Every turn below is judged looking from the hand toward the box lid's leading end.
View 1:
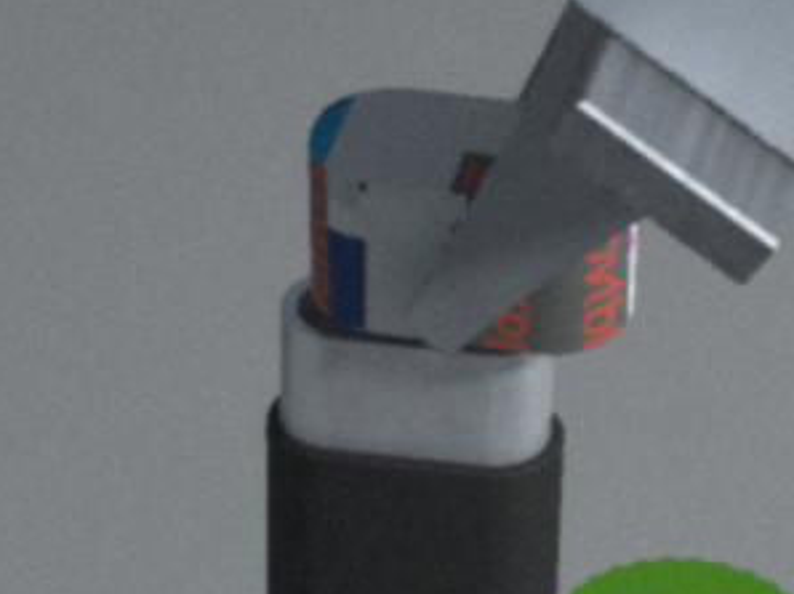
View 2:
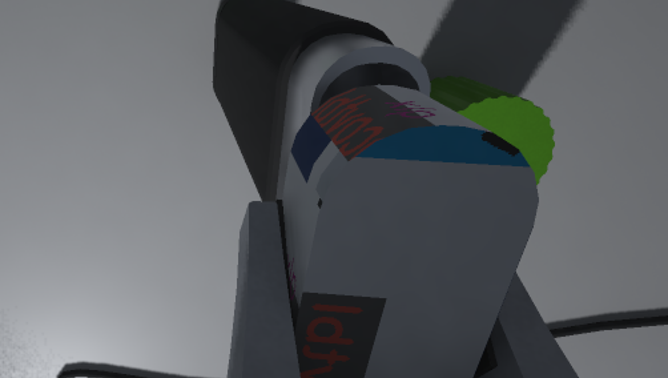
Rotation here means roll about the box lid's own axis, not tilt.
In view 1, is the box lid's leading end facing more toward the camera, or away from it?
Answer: Away
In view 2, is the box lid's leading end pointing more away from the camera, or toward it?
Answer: Away
